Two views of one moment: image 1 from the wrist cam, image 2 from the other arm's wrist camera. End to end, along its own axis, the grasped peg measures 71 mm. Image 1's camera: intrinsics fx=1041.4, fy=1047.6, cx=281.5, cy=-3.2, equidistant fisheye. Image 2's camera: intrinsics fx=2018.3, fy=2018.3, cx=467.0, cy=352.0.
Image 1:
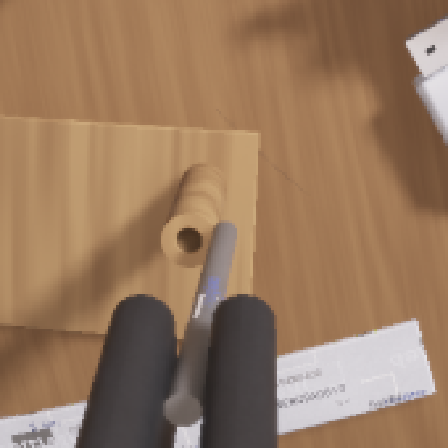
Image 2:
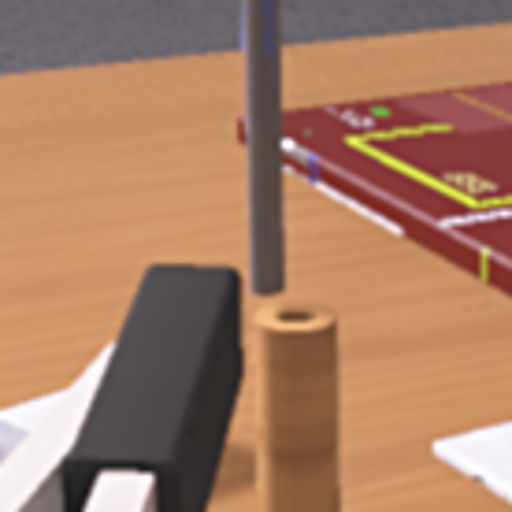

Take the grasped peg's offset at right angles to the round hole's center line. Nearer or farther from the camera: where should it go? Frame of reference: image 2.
nearer
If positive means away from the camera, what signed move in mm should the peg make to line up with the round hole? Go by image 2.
-6 mm
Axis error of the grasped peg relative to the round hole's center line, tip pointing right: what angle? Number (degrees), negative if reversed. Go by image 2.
0
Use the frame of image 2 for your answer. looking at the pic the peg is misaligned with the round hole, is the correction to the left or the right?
to the right
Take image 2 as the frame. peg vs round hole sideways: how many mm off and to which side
3 mm, left
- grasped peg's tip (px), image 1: [225, 232]
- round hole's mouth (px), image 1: [188, 240]
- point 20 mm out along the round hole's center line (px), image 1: [179, 277]
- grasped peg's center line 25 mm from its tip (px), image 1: [214, 279]
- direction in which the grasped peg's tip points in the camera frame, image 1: [0.02, -0.07, 1.00]
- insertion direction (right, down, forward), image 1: [-0.01, -0.07, 1.00]
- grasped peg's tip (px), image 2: [267, 289]
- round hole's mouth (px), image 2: [295, 315]
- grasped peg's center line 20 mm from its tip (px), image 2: [264, 133]
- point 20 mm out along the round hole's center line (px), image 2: [292, 155]
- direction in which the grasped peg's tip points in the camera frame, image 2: [-0.02, 0.93, 0.38]
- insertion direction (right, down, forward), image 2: [-0.01, 0.93, 0.36]
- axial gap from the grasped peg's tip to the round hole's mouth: 1 mm
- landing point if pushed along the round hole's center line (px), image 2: [267, 299]
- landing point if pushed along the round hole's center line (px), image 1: [225, 230]
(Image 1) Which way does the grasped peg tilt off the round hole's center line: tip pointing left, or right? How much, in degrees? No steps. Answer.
1° right
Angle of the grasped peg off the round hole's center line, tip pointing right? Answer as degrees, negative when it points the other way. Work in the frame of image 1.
1
